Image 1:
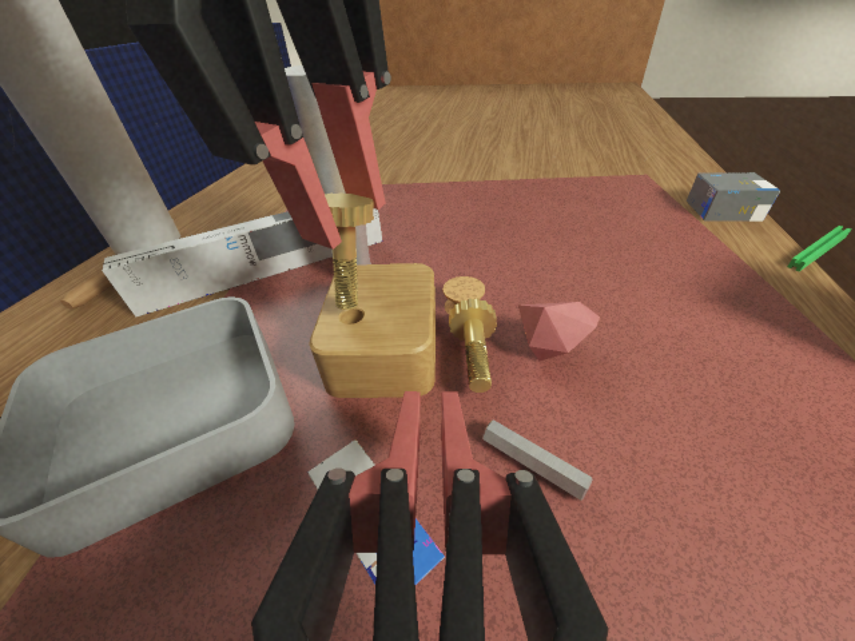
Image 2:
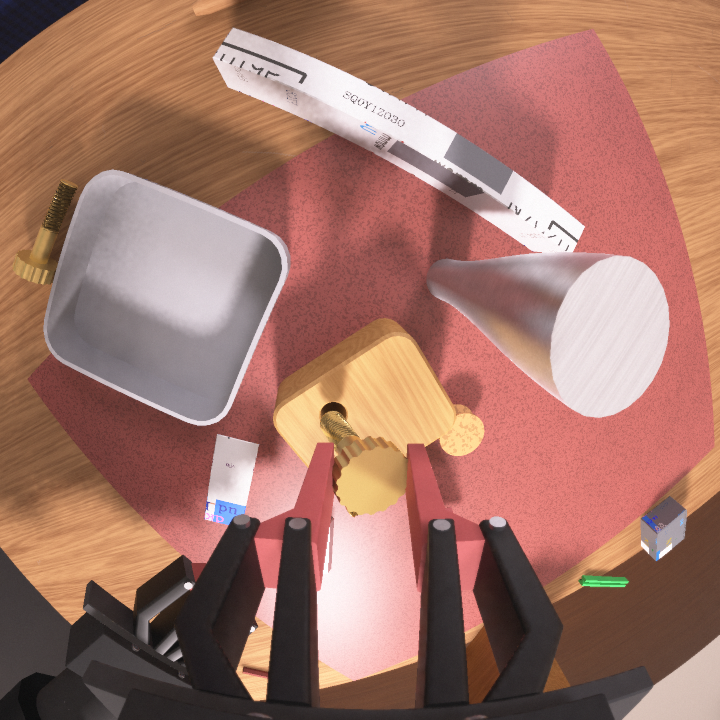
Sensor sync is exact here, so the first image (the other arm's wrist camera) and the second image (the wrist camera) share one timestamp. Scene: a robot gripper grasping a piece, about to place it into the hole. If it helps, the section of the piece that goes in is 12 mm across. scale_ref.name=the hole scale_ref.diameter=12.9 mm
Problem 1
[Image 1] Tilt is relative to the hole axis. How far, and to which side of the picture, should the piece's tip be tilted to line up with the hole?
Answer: 9° to the right

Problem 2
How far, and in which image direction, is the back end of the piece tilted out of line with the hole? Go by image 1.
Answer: 9° to the right

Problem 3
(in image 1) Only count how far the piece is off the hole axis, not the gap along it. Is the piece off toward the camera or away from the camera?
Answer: toward the camera

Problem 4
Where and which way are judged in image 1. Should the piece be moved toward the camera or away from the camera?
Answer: away from the camera

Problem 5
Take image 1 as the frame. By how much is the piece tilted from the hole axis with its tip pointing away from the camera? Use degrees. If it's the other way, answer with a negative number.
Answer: -9

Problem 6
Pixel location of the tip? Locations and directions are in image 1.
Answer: (346, 305)

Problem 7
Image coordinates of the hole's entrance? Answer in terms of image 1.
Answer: (351, 315)

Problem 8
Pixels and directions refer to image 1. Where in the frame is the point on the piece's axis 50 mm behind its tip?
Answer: (342, 209)

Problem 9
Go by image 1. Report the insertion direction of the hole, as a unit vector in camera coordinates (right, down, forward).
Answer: [0.05, 0.75, 0.66]

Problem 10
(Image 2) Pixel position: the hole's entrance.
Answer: (333, 414)

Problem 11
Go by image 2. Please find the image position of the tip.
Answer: (331, 422)

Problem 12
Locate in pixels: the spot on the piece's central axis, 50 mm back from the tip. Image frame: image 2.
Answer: (370, 476)

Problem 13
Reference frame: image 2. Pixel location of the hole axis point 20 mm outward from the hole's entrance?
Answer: (336, 433)

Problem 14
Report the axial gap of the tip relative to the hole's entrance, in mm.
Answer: 8 mm

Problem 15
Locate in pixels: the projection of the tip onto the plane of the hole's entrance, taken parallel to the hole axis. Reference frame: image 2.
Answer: (330, 414)

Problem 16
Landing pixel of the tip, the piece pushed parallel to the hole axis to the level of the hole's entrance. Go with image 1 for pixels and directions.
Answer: (349, 316)

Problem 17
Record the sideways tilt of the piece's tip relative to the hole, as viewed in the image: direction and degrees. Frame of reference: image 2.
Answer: Left, 13°

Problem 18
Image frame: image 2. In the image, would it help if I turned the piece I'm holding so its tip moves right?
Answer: Yes
